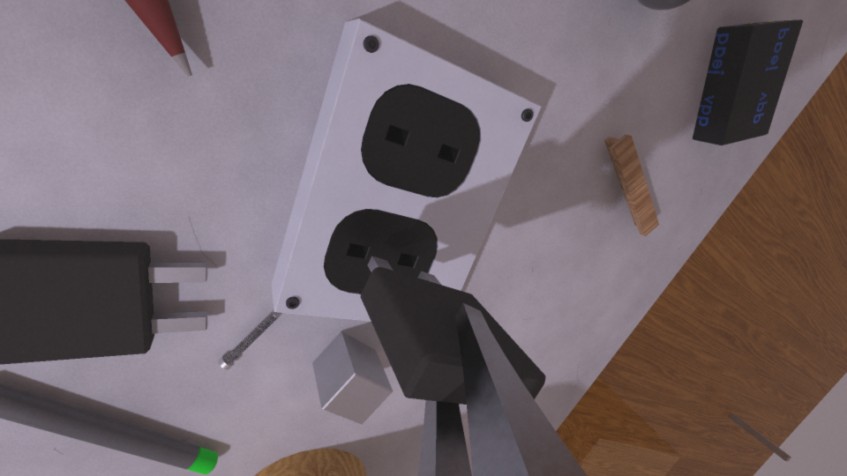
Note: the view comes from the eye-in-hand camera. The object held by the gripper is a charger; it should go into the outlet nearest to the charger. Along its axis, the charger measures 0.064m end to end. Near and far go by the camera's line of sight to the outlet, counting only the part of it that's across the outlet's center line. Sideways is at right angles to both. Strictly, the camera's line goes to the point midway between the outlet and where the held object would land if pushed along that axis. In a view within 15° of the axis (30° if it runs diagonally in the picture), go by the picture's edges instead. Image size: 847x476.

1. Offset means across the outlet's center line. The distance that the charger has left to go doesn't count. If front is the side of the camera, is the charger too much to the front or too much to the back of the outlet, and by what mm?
Too much to the back, 3.3 mm.
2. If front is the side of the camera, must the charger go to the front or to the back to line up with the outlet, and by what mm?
To the front, 3.3 mm.
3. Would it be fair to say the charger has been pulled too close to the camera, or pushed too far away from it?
pushed
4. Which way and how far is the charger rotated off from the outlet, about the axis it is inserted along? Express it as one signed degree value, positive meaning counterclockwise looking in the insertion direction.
-7°
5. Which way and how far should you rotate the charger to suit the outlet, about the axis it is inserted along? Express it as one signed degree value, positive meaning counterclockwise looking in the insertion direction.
+7°
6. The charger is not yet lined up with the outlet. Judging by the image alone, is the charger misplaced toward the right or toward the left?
Toward the right
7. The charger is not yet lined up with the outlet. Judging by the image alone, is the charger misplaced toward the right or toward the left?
Toward the right
